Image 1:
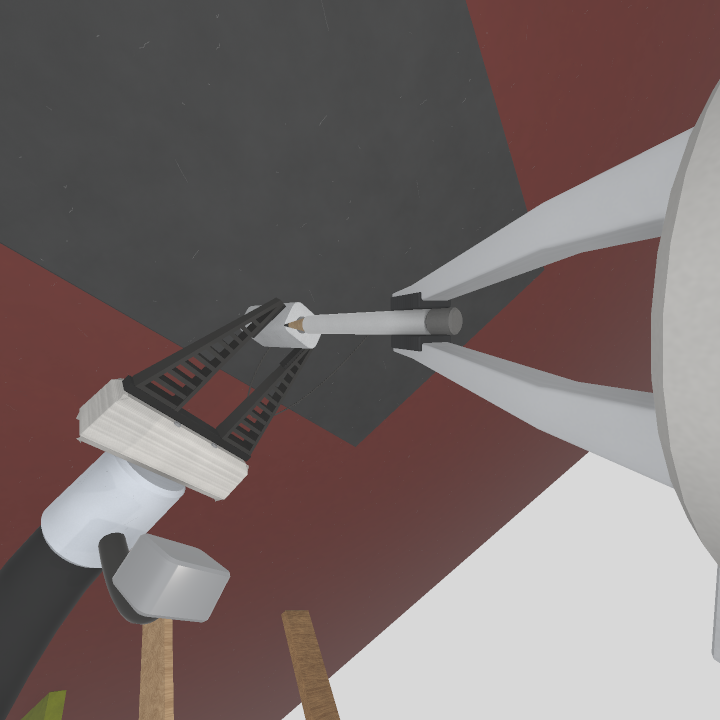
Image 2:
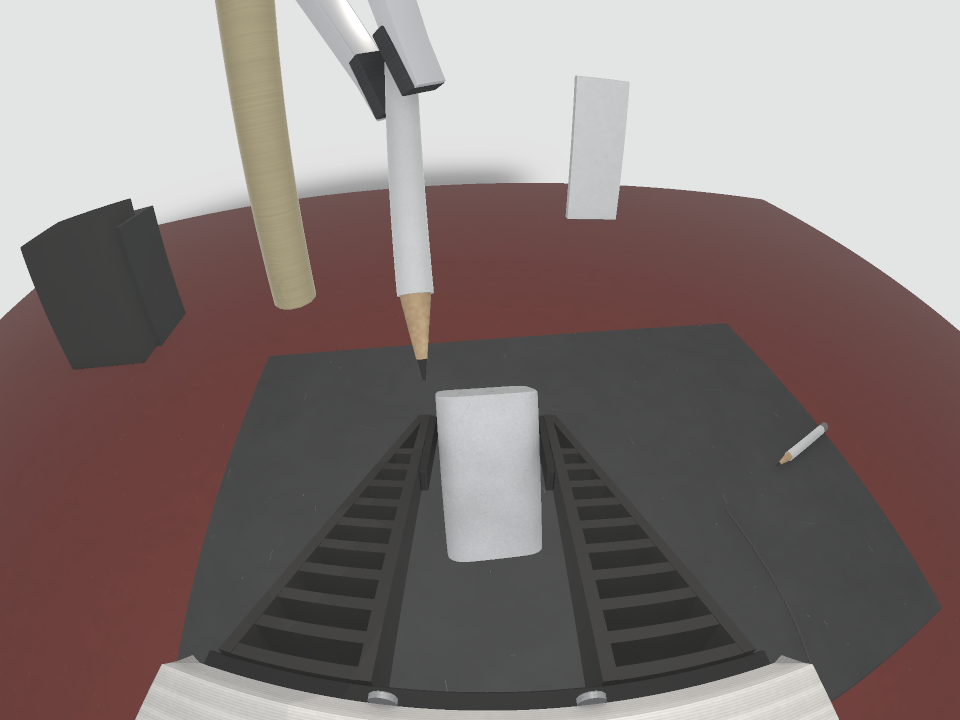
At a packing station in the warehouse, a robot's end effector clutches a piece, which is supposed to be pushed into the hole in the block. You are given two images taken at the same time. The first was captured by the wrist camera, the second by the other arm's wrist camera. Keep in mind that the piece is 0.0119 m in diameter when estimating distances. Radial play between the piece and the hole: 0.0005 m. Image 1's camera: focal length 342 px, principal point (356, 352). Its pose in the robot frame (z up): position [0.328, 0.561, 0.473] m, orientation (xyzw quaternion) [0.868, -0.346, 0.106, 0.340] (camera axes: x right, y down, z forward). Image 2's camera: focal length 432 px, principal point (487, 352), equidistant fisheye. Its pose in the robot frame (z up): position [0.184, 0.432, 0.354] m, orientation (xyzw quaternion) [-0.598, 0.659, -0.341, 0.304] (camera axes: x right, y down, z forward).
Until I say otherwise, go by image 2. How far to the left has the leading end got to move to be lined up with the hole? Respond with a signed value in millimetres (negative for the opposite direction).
-17.2
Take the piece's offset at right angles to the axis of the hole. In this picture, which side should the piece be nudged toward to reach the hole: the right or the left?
It should be nudged toward the right.
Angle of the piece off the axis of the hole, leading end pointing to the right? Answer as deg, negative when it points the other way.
+2.9
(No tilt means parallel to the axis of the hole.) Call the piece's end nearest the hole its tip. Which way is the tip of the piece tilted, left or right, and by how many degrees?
Right, 2.9 degrees
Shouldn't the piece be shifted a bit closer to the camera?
No
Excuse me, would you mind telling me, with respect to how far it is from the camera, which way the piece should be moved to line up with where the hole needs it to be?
Farther from the camera
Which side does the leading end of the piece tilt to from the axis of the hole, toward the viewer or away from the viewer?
Away
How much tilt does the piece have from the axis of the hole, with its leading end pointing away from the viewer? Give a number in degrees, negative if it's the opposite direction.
+2.0
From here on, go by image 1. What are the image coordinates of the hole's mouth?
(302, 324)
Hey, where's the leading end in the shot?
(284, 325)
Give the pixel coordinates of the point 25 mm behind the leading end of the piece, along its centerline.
(307, 324)
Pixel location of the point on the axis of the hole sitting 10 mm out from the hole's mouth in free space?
(311, 324)
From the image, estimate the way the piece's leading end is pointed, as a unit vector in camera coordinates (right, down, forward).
[-0.73, -0.04, 0.69]
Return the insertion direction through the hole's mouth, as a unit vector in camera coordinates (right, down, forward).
[-0.77, -0.04, 0.64]
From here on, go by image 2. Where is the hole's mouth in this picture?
(476, 392)
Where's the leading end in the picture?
(424, 380)
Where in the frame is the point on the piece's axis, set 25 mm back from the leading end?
(416, 302)
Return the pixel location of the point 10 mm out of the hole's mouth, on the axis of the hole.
(474, 363)
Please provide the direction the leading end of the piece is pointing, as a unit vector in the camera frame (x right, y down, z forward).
[0.10, 0.99, 0.05]
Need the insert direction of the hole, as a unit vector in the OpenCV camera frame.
[0.05, 1.00, 0.02]
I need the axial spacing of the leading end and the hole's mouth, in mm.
6.1 mm
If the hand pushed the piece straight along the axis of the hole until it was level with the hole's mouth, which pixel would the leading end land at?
(425, 399)
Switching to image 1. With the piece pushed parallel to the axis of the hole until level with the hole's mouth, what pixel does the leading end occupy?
(279, 325)
